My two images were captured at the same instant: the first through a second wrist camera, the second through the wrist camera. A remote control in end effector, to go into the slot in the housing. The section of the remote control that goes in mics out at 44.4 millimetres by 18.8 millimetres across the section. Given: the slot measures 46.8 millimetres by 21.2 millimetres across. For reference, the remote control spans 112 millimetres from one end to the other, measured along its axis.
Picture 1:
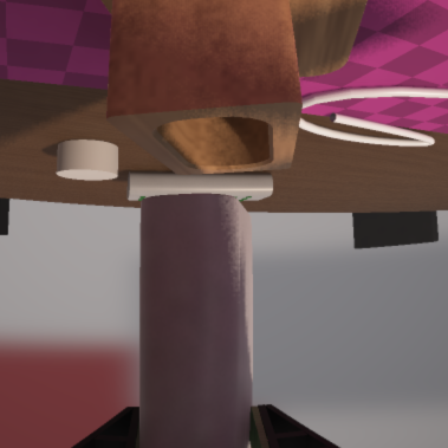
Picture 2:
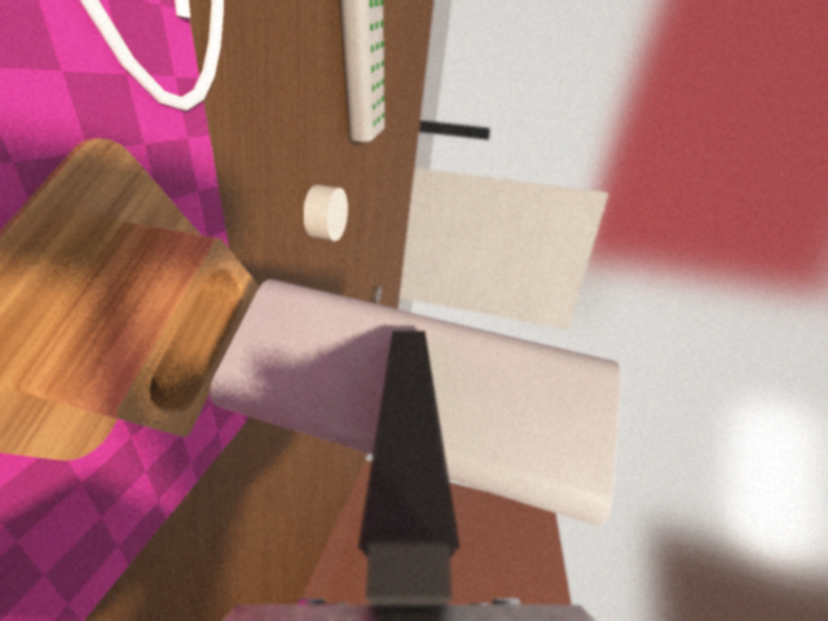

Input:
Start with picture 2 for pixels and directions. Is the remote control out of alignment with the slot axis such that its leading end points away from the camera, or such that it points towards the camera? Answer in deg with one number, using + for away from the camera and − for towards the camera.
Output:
1
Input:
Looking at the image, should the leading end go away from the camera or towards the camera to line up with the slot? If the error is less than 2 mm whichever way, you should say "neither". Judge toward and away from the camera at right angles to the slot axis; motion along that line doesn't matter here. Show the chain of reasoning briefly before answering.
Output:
Picture 2: leading end at x=250, y=341, slot at x=202, y=338
Picture 1: leading end at x=203, y=210, slot at x=221, y=149
Let g be the gap along the axis, d the offset away from picture 2's camera, and s the offset downward in picture 2
s ≈ -2.3 mm
In picture 2 it looks 13.7 mm out along the axis: 0.81 g + 0.59 d + 0.01 s = 13.7
In picture 1 it looks -4.4 mm across the axis (right is positive): -0.93 d - 0.37 s = -4.4
Solving: g = 12.8 mm, d = 5.6 mm
=> Towards
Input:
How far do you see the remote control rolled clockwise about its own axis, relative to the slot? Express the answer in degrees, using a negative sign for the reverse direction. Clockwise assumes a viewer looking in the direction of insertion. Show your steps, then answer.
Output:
Across its leading end, its midline runs from x=218, y=406 to x=278, y=284
Matched to the slot, that would run from x=217, y=405 to x=278, y=285
So it's rolled about 2° counterclockwise
=> -2
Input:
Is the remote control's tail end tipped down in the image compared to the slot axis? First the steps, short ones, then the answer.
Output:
Leading end at x=250, y=341
50 mm back along its center line: x=393, y=380
If it were straight, that would be at x=395, y=373
The difference has a component of 7.5 px down in the image
At about 3.28 px/mm, that's 7.5 / 3.28 = 2.3 mm
Its tail end leans asin(2.3 / 50) = 3° that way, so its leading end points up in the image
=> Yes
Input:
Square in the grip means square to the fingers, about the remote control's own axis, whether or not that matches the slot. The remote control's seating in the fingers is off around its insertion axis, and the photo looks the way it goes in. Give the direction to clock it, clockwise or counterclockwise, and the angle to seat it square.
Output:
clockwise, 14°
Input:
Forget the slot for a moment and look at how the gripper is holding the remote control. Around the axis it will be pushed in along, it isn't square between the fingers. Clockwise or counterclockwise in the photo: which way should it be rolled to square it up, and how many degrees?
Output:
clockwise, 14 degrees
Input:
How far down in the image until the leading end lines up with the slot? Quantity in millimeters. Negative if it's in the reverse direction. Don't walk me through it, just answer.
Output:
2.3
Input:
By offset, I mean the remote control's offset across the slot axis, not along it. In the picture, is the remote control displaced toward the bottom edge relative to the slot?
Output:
No
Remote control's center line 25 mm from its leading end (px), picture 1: x=204, y=320
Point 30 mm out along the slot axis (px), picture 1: x=224, y=287
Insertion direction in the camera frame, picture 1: [-0.01, -0.96, 0.28]
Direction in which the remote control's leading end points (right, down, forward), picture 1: [0.00, -0.95, 0.32]
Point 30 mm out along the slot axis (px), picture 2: x=288, y=357
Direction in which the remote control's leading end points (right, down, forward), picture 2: [-0.96, -0.23, 0.18]
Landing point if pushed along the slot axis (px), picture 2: x=215, y=333
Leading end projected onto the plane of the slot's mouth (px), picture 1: x=202, y=154
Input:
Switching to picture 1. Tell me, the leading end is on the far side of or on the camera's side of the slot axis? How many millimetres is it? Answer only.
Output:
4.4 mm to the far side
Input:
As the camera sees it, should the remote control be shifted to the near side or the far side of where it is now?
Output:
the near side
